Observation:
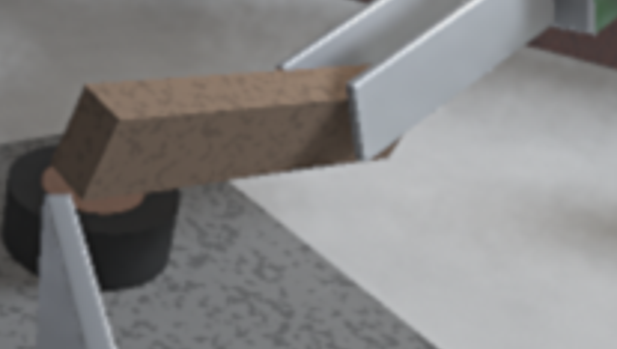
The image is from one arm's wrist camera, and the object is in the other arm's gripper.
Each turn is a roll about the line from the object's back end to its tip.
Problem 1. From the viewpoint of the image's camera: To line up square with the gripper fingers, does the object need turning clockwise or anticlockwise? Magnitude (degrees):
22° anticlockwise
